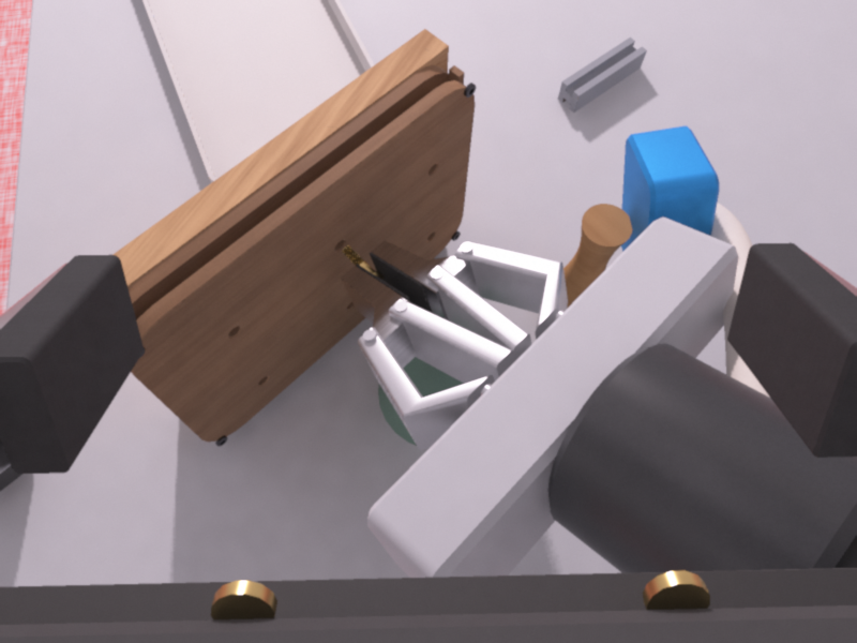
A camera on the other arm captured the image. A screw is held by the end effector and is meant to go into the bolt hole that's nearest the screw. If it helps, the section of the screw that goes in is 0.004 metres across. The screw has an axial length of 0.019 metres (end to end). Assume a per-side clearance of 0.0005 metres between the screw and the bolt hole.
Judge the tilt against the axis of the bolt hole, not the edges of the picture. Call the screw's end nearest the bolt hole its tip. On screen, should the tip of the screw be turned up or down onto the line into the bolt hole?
down
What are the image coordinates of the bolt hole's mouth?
x=340, y=246
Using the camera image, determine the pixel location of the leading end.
x=345, y=248
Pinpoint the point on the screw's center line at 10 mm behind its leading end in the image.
x=363, y=266
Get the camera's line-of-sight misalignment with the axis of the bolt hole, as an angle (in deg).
64°
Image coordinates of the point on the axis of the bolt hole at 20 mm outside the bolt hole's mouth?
x=375, y=278
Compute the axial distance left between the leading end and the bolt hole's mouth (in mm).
2 mm
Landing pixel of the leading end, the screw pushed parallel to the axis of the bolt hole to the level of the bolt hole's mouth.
x=341, y=244
